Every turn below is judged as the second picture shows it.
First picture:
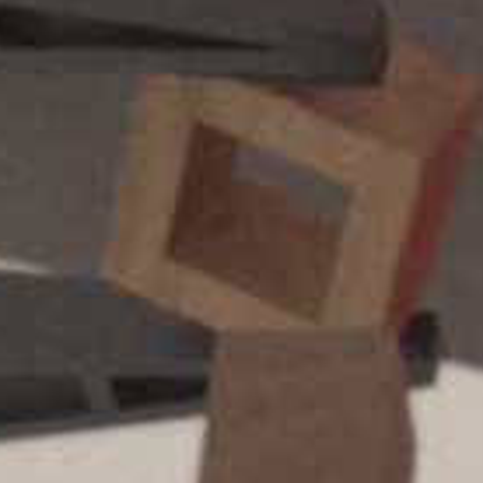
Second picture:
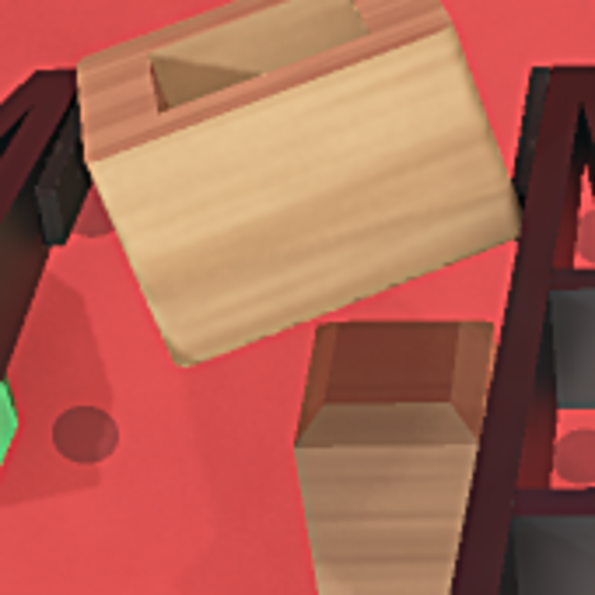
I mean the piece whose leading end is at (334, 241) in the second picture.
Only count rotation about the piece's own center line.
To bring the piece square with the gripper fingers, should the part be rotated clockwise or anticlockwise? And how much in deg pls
clockwise, 16.5°
